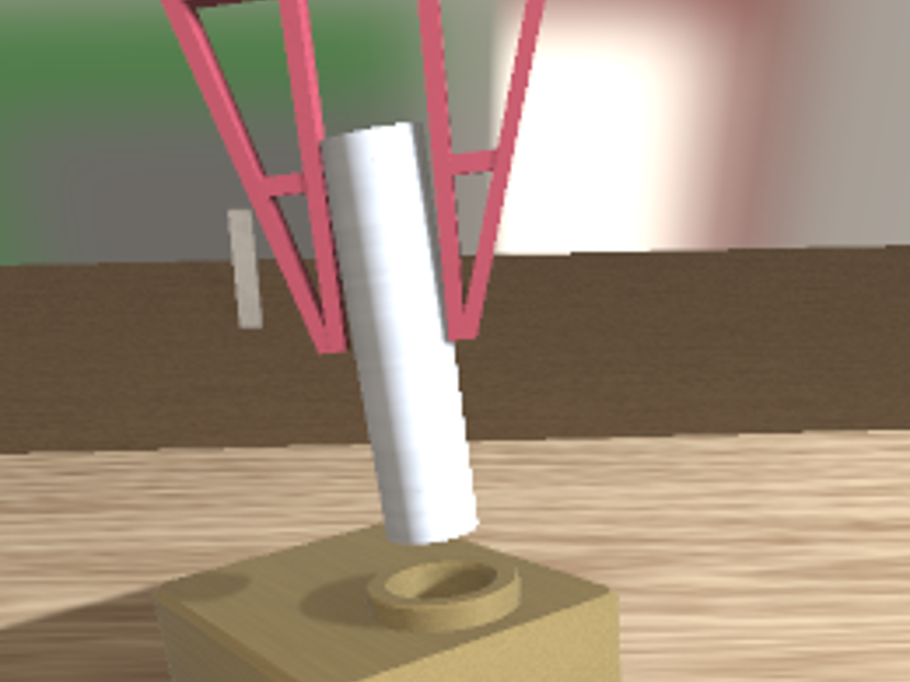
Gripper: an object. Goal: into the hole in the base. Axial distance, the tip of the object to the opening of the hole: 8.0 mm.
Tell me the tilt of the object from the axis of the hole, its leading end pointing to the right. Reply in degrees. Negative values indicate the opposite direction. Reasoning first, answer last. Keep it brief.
Leading end at (431, 529)
30 mm back along its center line: (396, 299)
If it were straight, that would be at (407, 297)
The difference has a component of 11.7 px to the left
At about 7.97 px/mm, that's 11.7 / 7.97 = 1.5 mm
Its back end leans asin(1.5 / 30) = 3° that way, so its leading end points to the right
Final answer: 3
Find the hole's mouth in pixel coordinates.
(441, 579)
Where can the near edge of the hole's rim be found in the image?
(443, 596)
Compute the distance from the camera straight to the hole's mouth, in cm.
15.2 cm
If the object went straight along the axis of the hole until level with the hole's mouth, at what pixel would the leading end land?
(437, 585)
